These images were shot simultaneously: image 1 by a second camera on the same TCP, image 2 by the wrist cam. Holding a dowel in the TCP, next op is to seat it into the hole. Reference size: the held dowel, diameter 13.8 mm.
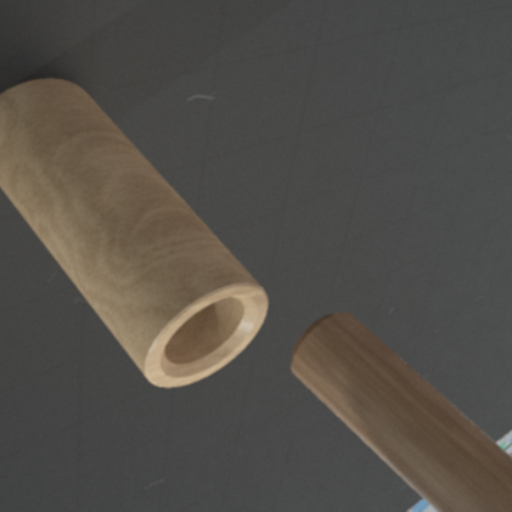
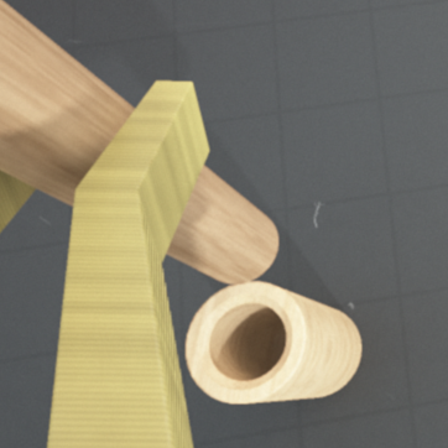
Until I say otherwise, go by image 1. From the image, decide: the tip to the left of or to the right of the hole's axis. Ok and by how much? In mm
right, 12.5 mm

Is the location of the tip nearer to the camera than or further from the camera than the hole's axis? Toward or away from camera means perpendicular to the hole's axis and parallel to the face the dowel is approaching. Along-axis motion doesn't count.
further

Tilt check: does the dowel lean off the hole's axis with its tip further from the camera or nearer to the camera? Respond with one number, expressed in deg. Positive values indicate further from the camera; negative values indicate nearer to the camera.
-1
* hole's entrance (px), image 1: [210, 336]
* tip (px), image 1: [315, 337]
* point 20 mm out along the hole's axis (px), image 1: [282, 422]
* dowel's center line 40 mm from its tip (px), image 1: [482, 490]
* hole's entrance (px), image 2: [245, 341]
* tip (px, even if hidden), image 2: [243, 248]
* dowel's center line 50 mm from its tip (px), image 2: [119, 167]
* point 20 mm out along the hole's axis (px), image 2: [209, 335]
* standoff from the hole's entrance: 7.6 mm
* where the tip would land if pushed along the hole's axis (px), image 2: [255, 253]
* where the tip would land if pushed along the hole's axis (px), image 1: [290, 309]

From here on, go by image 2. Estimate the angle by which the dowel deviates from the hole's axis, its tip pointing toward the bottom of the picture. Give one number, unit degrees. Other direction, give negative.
3

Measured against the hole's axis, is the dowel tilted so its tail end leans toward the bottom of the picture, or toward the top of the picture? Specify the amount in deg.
up, 3°
